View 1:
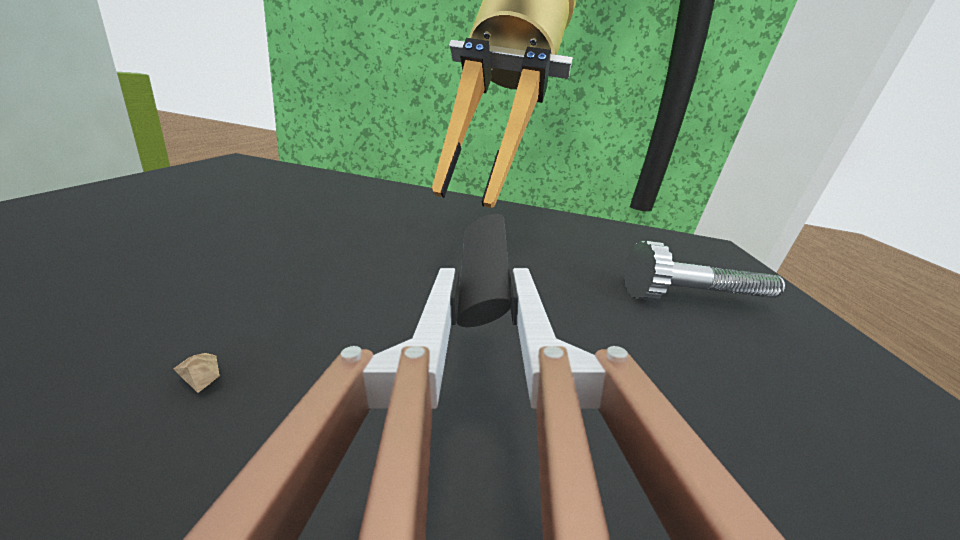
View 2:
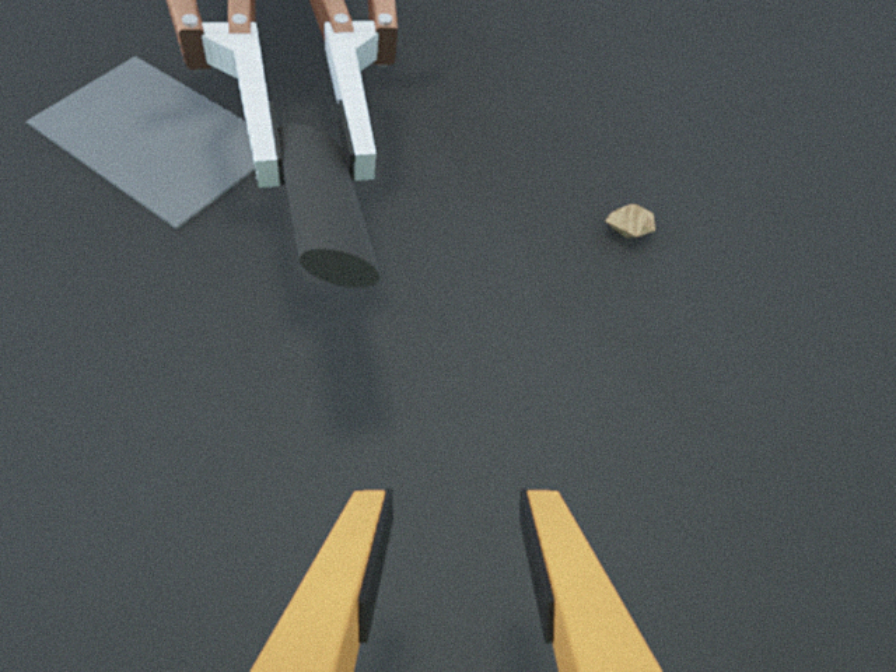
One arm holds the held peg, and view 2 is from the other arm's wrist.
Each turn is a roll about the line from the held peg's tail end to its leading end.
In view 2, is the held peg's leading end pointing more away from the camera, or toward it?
Toward

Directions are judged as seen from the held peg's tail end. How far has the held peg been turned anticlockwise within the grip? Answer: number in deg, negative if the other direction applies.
30

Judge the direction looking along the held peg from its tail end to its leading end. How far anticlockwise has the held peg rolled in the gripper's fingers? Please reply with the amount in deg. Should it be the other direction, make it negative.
30

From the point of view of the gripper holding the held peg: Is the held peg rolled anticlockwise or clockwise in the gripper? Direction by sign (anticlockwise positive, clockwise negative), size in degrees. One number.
30
